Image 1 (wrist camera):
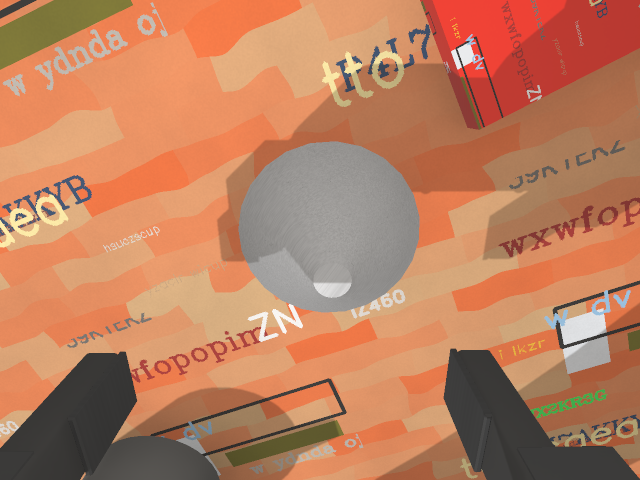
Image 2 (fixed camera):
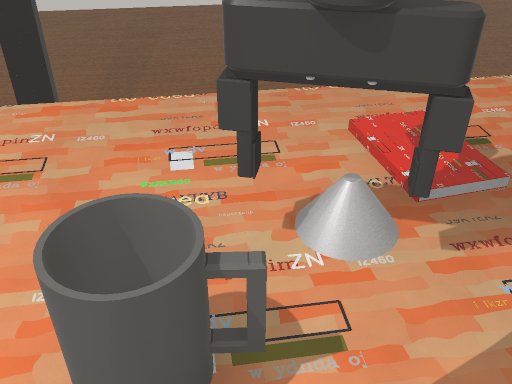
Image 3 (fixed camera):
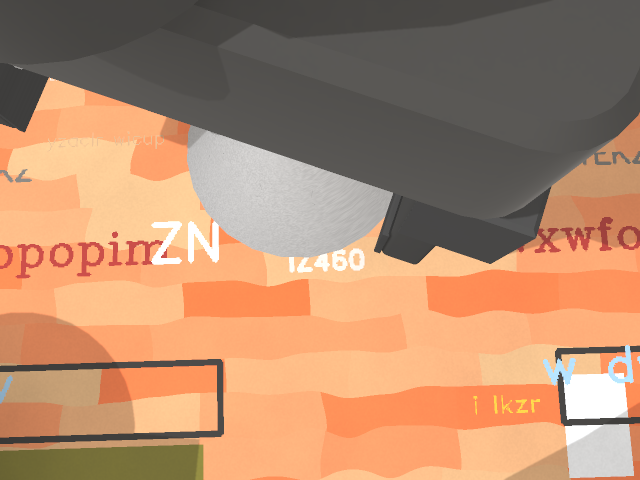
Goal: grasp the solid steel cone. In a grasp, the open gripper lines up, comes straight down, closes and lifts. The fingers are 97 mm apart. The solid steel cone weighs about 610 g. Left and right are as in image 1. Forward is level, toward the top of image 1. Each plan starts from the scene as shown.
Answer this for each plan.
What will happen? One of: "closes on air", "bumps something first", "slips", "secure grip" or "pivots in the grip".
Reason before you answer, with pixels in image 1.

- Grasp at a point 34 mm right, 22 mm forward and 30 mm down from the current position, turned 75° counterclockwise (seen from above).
Open fingertips: [349, 372] and [432, 135]
Their height above the table: 25 mm
Way in: clear.
The fingers overlap it by 11 mm from their tips.
They meet a corner or a slope.
That's too steep for friction to hold.
Answer: slips

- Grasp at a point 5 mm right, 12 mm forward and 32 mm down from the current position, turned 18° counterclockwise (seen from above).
Open fingertips: [191, 323] and [434, 252]
Their height above the table: 23 mm
Way in: clear.
The fingers overlap it by 20 mm from their tips.
They meet a corner or a slope.
That's too steep for friction to hold.
Answer: slips
